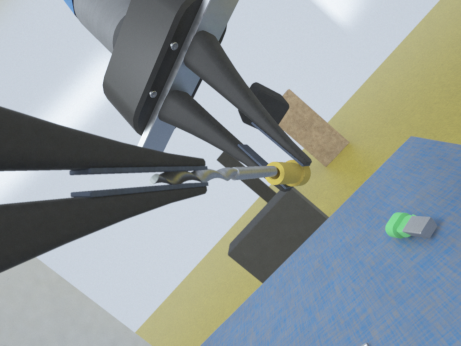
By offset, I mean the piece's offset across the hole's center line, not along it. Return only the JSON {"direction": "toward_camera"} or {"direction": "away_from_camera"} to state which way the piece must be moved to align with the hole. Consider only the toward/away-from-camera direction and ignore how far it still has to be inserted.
{"direction": "away_from_camera"}
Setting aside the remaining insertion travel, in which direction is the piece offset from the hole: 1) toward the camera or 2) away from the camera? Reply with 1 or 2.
1
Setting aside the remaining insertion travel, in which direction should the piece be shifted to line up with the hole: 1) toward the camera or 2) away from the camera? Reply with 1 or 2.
2
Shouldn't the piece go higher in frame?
No
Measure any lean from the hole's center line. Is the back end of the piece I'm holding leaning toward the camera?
Yes.
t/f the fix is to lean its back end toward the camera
false
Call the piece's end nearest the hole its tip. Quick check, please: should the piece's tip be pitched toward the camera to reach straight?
Yes
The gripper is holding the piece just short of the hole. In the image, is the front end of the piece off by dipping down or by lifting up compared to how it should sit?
up
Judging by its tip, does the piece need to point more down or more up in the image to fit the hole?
down
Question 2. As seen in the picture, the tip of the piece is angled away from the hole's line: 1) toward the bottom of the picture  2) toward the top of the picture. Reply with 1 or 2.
2
